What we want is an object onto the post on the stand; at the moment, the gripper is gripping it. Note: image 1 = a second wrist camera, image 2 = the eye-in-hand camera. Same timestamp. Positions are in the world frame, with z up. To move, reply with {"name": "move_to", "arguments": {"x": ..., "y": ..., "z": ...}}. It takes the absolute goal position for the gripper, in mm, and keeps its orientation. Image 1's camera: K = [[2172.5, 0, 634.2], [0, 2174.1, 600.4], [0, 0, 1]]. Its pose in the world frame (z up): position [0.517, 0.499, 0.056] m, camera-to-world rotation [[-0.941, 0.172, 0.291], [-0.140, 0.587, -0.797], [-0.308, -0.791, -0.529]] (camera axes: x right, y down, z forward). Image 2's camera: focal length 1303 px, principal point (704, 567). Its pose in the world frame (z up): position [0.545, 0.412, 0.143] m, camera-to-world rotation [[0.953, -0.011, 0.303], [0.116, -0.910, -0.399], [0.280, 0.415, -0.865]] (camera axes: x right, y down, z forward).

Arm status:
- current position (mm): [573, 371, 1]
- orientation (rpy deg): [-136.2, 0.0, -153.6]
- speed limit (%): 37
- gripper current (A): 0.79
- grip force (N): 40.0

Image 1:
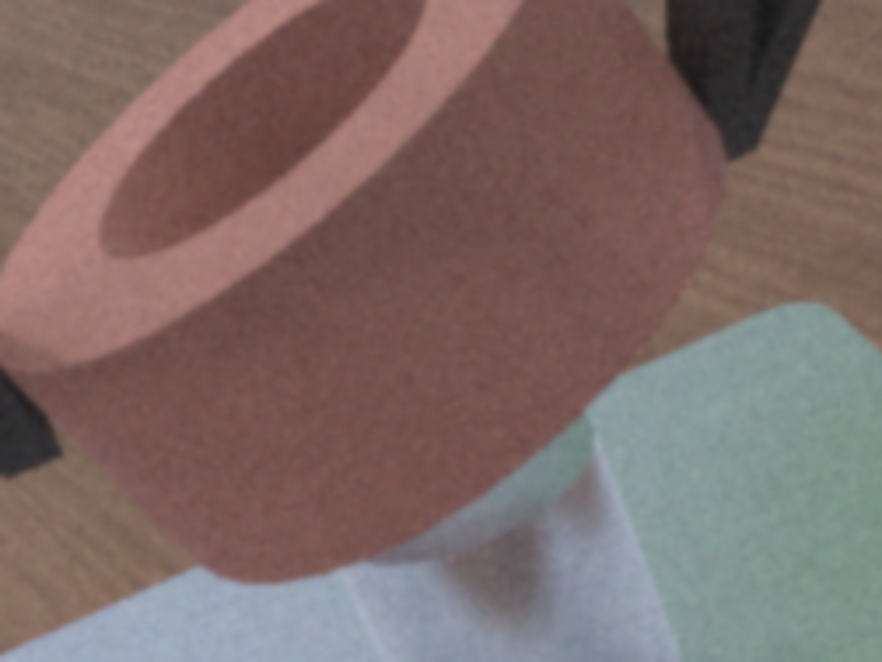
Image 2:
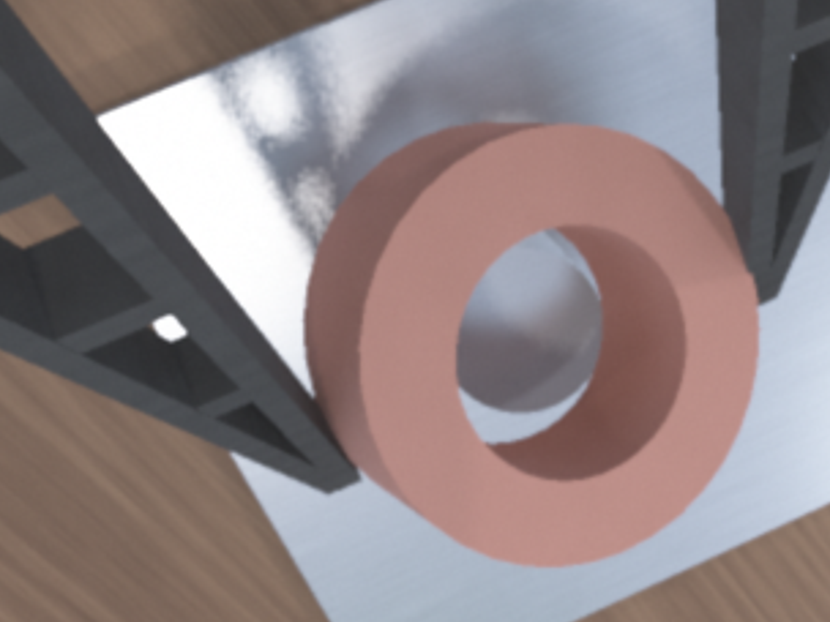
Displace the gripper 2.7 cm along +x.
{"name": "move_to", "arguments": {"x": 600, "y": 371, "z": 1}}
